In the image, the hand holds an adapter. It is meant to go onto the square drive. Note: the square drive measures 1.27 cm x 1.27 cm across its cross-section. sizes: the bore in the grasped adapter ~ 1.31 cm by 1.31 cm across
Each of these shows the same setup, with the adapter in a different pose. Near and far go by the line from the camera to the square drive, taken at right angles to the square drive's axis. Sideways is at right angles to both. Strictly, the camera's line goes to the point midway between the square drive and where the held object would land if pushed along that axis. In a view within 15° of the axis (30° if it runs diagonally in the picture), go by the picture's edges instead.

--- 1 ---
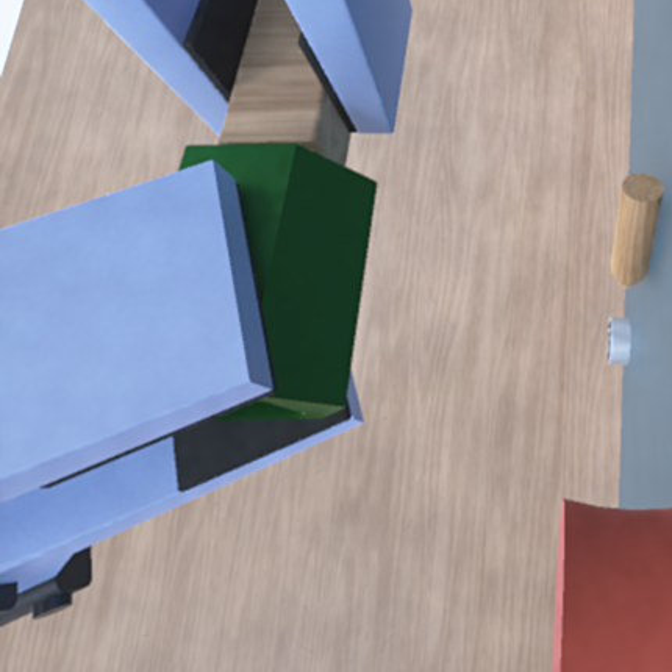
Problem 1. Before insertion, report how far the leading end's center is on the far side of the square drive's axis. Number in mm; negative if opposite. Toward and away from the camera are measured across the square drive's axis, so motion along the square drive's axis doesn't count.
0
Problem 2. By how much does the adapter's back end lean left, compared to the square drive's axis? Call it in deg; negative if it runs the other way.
0
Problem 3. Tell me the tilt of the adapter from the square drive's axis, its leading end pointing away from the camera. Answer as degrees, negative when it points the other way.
0
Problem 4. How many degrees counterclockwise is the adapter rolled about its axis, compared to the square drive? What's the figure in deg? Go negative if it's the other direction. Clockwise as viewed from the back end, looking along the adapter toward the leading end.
0
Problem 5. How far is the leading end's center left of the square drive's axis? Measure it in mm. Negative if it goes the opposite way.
0
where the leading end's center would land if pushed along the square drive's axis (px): (283, 163)

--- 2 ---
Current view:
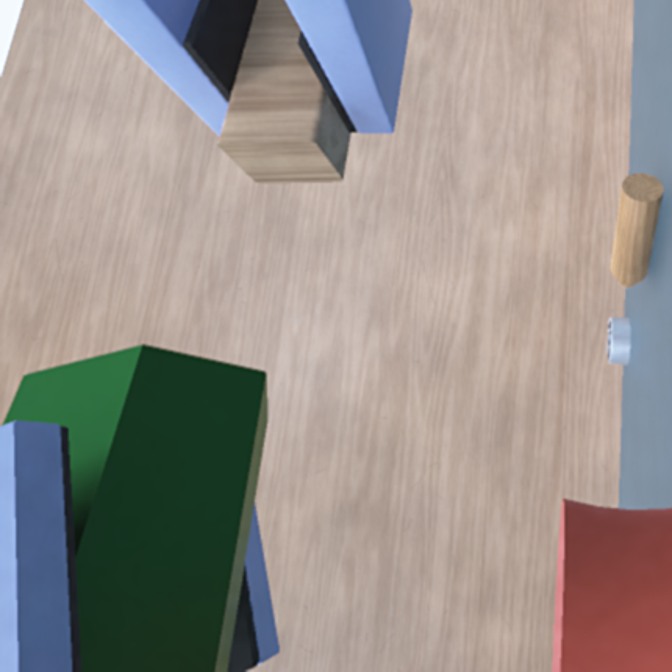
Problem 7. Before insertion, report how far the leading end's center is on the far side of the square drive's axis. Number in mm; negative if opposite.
+4
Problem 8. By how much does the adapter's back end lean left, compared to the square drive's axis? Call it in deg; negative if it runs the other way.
0
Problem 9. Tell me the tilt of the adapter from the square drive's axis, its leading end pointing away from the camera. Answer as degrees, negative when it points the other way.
+16
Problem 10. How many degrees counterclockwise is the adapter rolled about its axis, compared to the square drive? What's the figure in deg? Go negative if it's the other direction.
+11
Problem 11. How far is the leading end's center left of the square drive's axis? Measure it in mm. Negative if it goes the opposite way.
+7
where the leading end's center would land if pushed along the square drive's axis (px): (222, 164)

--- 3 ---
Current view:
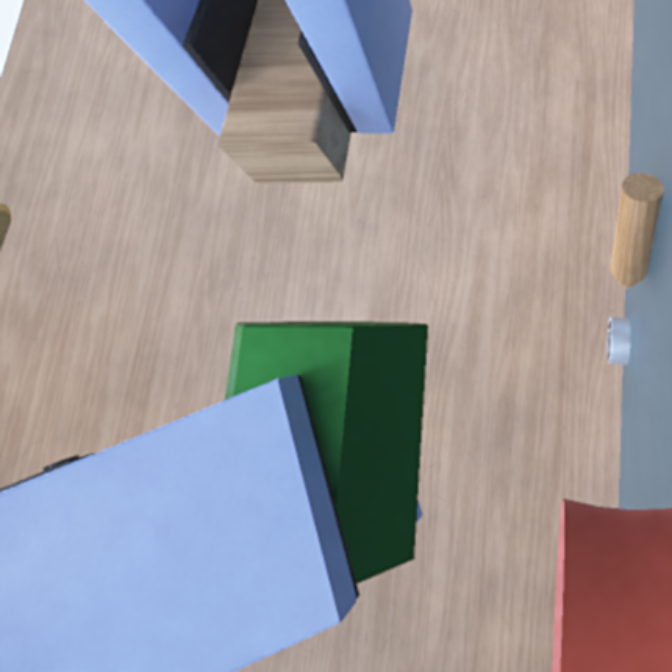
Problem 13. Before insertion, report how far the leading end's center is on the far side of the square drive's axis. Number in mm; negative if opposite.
+8
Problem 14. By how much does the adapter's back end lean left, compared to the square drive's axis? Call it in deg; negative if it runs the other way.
-4
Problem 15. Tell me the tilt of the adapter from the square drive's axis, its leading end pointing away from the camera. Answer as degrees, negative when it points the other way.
-13
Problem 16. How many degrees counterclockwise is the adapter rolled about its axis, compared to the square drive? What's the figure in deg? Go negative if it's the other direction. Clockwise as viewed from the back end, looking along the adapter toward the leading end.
0
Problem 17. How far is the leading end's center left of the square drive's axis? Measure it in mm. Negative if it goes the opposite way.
-10
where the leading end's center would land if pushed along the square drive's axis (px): (352, 195)

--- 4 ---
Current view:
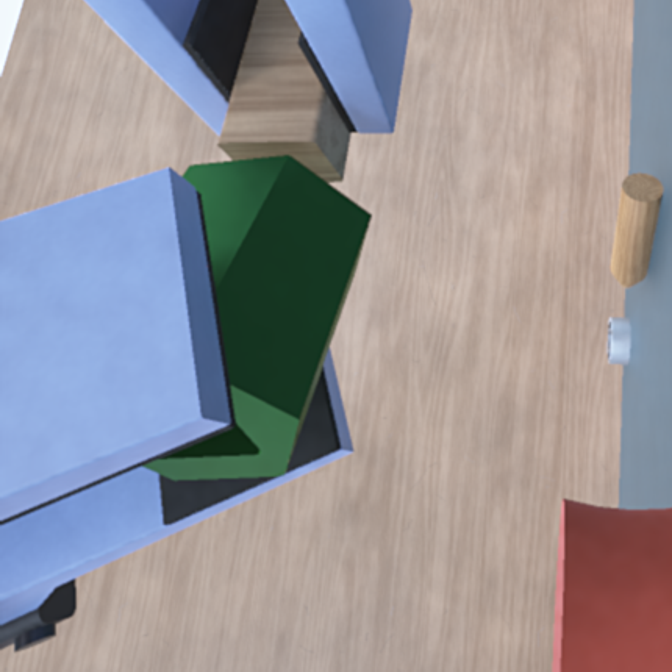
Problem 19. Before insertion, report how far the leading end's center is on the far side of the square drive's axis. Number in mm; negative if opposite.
+3
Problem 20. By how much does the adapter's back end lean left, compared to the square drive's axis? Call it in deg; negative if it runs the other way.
+11
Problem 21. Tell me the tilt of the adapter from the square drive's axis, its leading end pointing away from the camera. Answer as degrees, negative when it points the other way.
+19
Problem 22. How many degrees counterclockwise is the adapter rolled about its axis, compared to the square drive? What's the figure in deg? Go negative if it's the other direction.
+8
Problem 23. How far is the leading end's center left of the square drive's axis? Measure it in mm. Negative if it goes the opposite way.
-1
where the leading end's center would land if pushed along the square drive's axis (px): (289, 172)
